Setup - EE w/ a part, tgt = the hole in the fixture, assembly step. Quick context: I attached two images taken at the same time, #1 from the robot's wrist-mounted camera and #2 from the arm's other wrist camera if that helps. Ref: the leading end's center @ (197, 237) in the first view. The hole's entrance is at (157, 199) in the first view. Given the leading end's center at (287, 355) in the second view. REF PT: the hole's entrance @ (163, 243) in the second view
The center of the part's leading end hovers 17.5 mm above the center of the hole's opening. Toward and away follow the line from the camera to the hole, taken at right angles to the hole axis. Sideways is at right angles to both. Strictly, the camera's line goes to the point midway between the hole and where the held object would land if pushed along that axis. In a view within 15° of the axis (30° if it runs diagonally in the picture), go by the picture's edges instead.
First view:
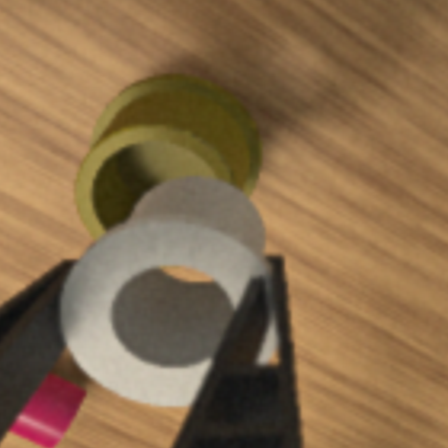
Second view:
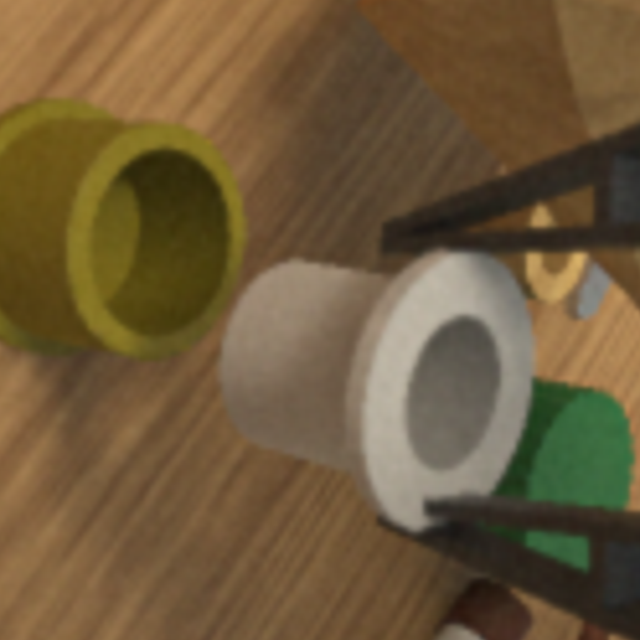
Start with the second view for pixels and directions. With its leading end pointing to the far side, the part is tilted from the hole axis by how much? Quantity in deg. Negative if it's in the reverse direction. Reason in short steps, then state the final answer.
If it were straight, the part would be seen about 48° from end-on
It's seen about 49° from end-on
Its rear end leans 49 - 48 = 1° to the far side, so its leading end points to the near side
So: -1

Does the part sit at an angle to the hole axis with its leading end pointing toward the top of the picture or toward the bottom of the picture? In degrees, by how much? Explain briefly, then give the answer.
Leading end at (287, 355)
20 mm back along its center line: (454, 393)
If it were straight, that would be at (453, 389)
The difference has a component of 4.0 px toward the bottom of the picture
At about 11.34 px/mm, that's 4.0 / 11.34 = 0.4 mm
Its rear end leans asin(0.4 / 20) = 1° that way, so its leading end points toward the top of the picture
So: Up, 1°

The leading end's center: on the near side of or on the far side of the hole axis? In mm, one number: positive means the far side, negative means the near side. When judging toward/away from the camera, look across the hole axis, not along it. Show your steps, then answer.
The second view: leading end at (287, 355), hole at (163, 243)
The first view: leading end at (197, 237), hole at (157, 199)
Let g be the gap along the axis, d the offset away from the second view's camera, and s the offset downward in the second view
s ≈ 9.0 mm
In the second view it looks 13.5 mm out along the axis: 0.67 g + 0.74 d - 0.03 s = 13.5
In the first view it looks 2.8 mm out along the axis: 0.47 g - 0.8 d - 0.37 s = 2.8
Solving: g = 17.6 mm, d = 2.7 mm
So: 2.7

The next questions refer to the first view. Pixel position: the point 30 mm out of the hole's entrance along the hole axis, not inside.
(108, 305)

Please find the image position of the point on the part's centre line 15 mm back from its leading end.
(180, 295)

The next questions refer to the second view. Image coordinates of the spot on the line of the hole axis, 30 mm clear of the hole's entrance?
(386, 275)

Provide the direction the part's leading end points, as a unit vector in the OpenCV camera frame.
[-0.71, -0.18, 0.69]

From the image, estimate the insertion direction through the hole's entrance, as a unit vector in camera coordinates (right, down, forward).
[-0.70, -0.16, 0.70]

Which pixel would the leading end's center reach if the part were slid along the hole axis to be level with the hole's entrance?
(167, 330)

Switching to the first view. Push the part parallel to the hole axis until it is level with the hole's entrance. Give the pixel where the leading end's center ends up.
(215, 184)

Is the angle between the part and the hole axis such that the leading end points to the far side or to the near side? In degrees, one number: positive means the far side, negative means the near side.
1

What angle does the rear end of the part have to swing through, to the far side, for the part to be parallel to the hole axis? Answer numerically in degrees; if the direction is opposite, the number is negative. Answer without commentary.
1
